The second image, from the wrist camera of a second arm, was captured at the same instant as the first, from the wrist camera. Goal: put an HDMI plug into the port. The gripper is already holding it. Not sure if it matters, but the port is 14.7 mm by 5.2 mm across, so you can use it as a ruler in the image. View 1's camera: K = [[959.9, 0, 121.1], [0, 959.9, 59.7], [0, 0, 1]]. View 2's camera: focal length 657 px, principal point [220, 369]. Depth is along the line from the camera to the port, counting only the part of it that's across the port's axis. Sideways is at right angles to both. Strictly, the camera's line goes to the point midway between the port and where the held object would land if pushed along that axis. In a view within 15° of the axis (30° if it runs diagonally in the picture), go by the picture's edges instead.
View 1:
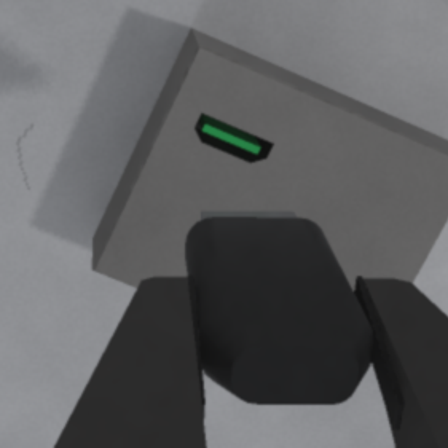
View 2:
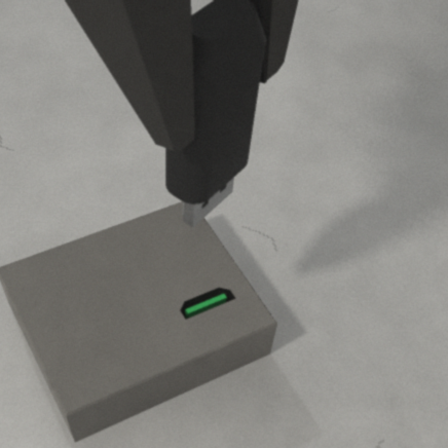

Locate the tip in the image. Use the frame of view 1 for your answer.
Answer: [247, 224]

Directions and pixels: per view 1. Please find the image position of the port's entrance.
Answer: [232, 140]

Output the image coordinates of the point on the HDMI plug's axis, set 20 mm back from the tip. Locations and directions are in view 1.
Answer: [265, 283]

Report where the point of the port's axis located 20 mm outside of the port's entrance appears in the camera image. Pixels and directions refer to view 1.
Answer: [247, 178]

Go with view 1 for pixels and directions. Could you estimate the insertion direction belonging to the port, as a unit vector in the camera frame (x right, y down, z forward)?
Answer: [-0.02, -0.23, 0.97]

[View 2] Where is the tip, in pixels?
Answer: [204, 205]

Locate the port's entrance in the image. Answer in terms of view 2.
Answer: [206, 301]

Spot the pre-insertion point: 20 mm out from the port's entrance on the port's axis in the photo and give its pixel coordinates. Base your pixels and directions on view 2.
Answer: [209, 250]

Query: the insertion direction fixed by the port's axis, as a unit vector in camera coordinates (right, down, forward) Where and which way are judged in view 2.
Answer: [-0.06, 0.49, 0.87]

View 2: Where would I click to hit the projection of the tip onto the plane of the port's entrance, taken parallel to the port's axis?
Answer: [200, 290]

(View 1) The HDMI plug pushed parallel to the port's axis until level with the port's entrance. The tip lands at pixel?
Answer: [222, 157]

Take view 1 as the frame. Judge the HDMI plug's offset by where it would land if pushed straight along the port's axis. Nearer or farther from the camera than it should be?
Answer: farther

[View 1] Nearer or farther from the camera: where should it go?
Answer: nearer

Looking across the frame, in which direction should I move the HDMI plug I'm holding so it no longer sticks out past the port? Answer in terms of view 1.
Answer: To the right.

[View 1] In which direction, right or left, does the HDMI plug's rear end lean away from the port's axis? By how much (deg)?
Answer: 1.0 degrees left

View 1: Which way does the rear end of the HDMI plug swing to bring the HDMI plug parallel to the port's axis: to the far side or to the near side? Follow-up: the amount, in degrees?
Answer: 1.0 degrees to the far side

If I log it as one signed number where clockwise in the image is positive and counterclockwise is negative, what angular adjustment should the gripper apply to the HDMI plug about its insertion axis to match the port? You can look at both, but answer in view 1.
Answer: 23.6°
